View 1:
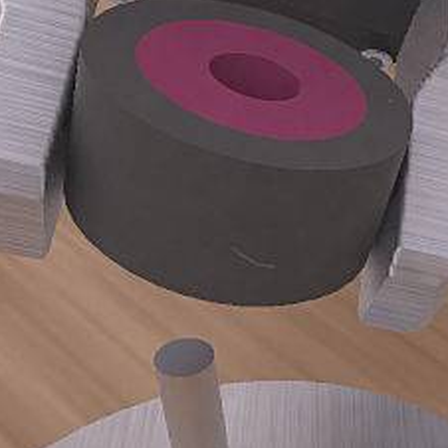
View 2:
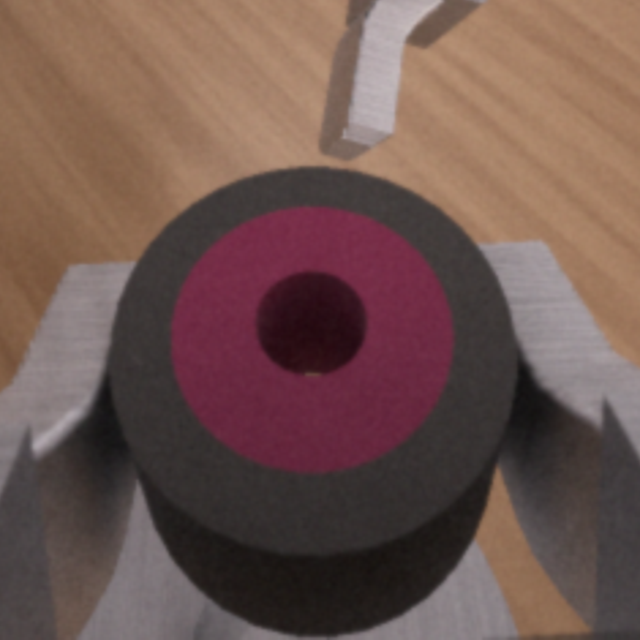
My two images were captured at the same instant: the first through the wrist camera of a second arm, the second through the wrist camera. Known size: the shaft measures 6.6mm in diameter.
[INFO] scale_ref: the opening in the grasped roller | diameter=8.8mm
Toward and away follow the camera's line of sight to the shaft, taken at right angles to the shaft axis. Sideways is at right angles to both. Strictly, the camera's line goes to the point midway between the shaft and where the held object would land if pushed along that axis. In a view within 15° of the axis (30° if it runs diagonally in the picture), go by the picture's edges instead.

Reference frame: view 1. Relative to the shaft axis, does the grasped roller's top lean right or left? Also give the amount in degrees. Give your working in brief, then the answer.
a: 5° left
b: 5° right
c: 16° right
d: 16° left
Bottom at (223, 214)
10 mm back along its center line: (242, 132)
If it were straight, that would be at (212, 129)
The difference has a component of 29.1 px right
At about 10.33 px/mm, that's 29.1 / 10.33 = 2.8 mm
Its top leans asin(2.8 / 10) = 16° that way, so its bottom points left
Answer: c
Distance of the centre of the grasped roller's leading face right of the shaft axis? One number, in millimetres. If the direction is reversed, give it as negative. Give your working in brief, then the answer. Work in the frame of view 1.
Bottom at (223, 214), shaft at (184, 357)
Gap along the axis ≈ 15.6 mm
Pushed straight on, it lands at (238, 328)
Its miss has a component of 57.5 px right
Scale that way ≈ 9.17 px/mm
Offset = 57.5 / 9.17 = 6.3 mm
Answer: 6.3
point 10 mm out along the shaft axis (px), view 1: (171, 285)
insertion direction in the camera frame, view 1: [-0.04, 0.77, 0.64]
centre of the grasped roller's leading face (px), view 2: (314, 422)
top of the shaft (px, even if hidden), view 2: (322, 451)
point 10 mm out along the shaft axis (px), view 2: (349, 405)
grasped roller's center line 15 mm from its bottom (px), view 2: (311, 329)
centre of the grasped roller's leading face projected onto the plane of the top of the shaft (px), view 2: (273, 496)
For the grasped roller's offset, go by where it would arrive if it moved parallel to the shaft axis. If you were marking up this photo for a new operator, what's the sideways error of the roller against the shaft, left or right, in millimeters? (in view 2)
Left, 2.0 mm
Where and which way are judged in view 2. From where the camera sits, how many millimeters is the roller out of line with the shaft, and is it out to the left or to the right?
2.0 mm, to the left
